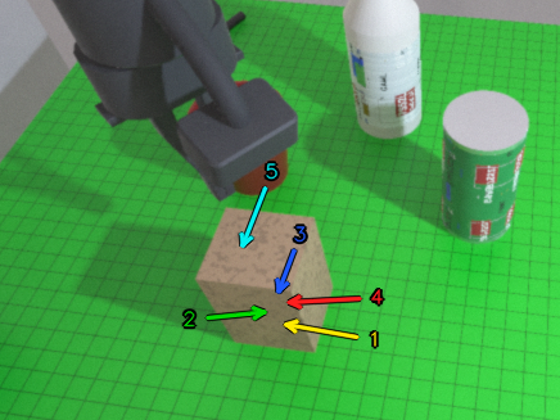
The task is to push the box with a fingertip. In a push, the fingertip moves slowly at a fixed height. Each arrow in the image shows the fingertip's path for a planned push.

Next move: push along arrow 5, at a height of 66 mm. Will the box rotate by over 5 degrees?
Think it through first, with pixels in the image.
The push goes from [265, 188] to [242, 245].
In the image, it goes mostly down.
The center of mass is at [272, 283]. Projected to the push's height, it's at [267, 272].
The push's line passes left of the center of mass.
Pushing down, left of the center of mass, turns it counterclockwise.
Answer: Yes
